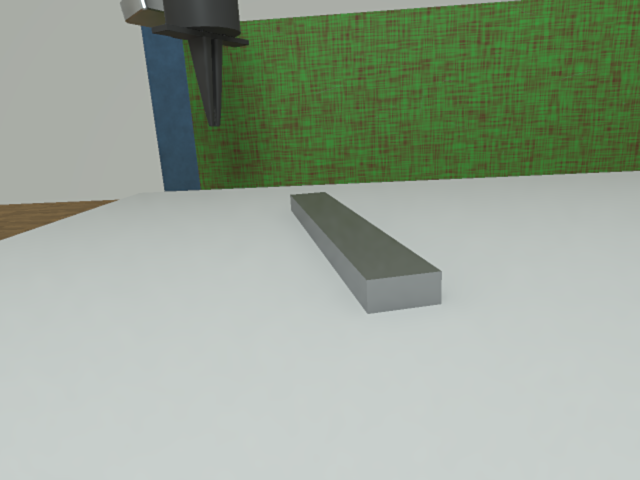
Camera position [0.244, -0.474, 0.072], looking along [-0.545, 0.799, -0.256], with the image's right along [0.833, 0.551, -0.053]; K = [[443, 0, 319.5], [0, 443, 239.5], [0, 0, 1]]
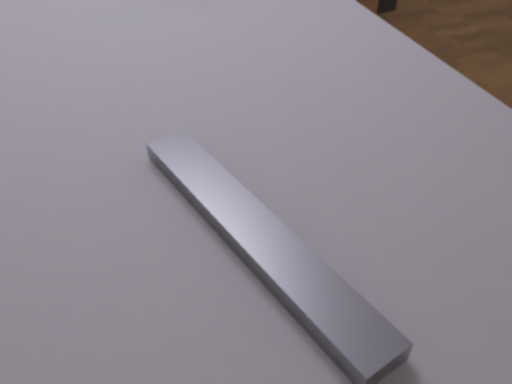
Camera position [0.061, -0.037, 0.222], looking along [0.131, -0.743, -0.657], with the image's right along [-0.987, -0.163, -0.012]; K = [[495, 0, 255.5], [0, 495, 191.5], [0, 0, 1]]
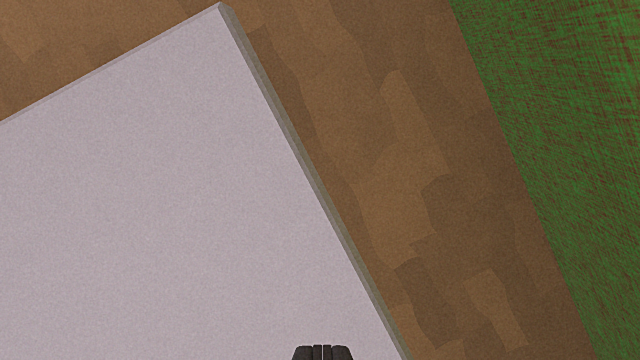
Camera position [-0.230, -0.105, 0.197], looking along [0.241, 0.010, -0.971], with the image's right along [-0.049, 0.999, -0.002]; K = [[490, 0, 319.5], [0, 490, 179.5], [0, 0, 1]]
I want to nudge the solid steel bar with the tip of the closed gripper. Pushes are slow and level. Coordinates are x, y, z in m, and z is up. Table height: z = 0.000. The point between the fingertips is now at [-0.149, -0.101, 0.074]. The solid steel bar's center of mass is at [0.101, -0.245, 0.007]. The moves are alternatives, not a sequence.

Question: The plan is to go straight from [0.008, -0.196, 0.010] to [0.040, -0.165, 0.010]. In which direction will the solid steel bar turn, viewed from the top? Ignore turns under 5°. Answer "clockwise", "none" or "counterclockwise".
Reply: clockwise

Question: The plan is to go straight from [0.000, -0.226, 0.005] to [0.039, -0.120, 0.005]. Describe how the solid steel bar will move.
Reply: It slides, and turns clockwise by about 10° (seen from above).
